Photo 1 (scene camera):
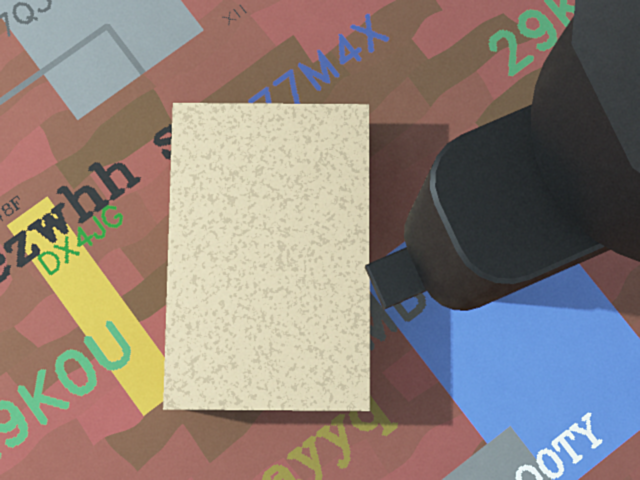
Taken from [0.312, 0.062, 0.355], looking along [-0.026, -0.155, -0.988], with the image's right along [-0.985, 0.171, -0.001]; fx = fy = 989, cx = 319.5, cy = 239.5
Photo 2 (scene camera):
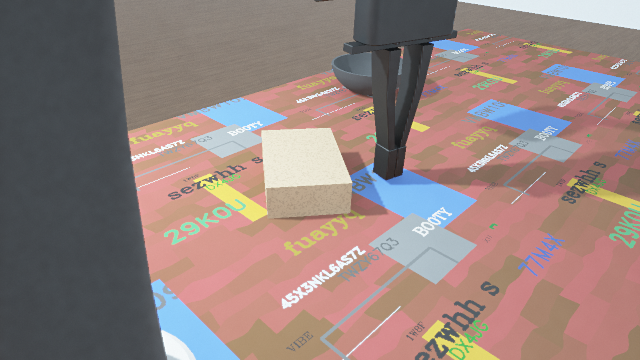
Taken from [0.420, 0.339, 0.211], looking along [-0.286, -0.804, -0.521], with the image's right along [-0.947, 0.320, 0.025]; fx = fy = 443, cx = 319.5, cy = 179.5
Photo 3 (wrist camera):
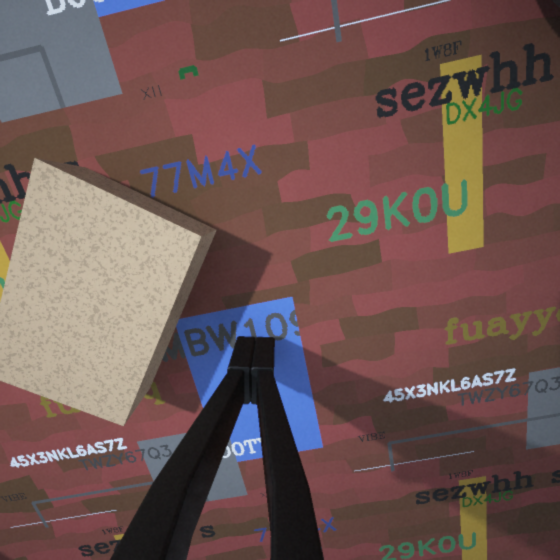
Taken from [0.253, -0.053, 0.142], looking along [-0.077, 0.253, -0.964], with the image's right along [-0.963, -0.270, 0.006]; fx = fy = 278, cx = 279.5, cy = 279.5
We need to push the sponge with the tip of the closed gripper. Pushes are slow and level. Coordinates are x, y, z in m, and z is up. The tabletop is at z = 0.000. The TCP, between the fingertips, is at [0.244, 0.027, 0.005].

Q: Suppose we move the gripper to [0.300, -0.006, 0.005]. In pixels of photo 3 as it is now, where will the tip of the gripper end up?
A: [163, 270]

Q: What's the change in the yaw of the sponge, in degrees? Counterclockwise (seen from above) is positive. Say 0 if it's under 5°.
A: 23
